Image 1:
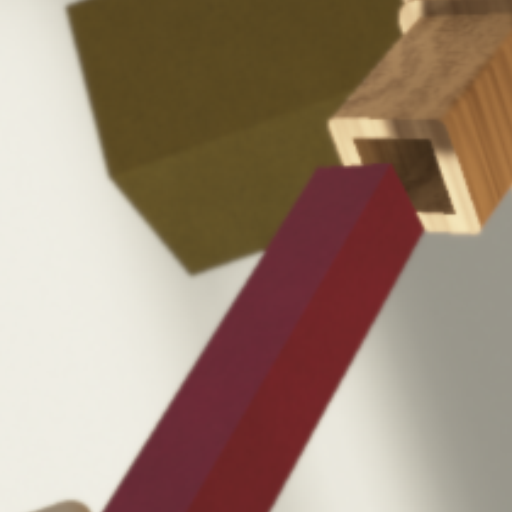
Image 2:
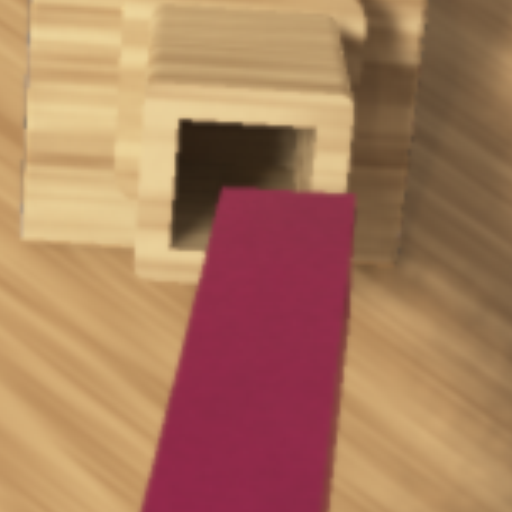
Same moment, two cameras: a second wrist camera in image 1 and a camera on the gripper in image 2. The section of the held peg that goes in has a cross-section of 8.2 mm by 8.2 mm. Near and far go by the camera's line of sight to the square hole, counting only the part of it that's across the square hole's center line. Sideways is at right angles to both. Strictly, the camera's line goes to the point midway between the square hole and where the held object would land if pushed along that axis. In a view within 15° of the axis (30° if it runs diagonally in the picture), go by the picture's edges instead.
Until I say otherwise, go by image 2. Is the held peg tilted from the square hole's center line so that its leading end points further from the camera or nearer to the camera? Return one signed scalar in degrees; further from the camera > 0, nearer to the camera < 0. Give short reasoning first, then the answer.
Leading end at (286, 252)
30 mm back along its center line: (245, 491)
If it were straight, that would be at (307, 470)
The difference has a component of 18.3 px further from the camera
At about 17.76 px/mm, that's 18.3 / 17.76 = 1.0 mm
Its tail end leans asin(1.0 / 30) = 2° that way, so its leading end points nearer to the camera
Final answer: -2

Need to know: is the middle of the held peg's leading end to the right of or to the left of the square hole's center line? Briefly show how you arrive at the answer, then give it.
Leading end at (286, 252), square hole at (242, 189)
Gap along the axis ≈ 7.4 mm
Pushed straight in, it lands at (282, 211)
Its miss has a component of 39.1 px to the right
Scale that way ≈ 15.34 px/mm
Offset = 39.1 / 15.34 = 2.5 mm
Final answer: right

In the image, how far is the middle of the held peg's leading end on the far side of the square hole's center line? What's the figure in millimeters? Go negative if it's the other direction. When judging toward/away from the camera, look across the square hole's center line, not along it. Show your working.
Image 2: leading end at (286, 252), square hole at (242, 189)
Image 1: leading end at (371, 198), square hole at (403, 175)
Let g be the gap along the axis, d the offset away from image 2's camera, and s the offset to the right in image 2
s ≈ 2.5 mm
In image 2 it looks 4.0 mm out along the axis: 0.34 g + 0.94 d - 0.02 s = 4.0
In image 1 it looks 3.5 mm out along the axis: 0.74 g - 0.56 d - 0.38 s = 3.5
Solving: g = 7.3 mm, d = 1.7 mm
Final answer: +1.7

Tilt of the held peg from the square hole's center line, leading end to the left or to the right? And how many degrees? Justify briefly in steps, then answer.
Leading end at (286, 252)
30 mm back along its center line: (245, 491)
If it were straight, that would be at (307, 470)
The difference has a component of 63.6 px to the left
At about 19.86 px/mm, that's 63.6 / 19.86 = 3.2 mm
Its tail end leans asin(3.2 / 30) = 6° that way, so its leading end points to the right
Final answer: 6° right
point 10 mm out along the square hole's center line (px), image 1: (355, 237)
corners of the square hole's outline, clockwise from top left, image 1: (352, 137), (430, 139), (456, 214), (379, 210)
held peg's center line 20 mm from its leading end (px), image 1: (280, 353)
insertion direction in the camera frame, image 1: [0.53, -0.59, 0.61]
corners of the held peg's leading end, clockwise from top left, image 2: (222, 187), (356, 194), (349, 316), (219, 308)
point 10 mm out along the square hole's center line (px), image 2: (244, 245)
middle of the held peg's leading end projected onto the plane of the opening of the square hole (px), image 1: (406, 152)

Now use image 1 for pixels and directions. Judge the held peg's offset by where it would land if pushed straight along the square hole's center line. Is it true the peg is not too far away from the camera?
Yes
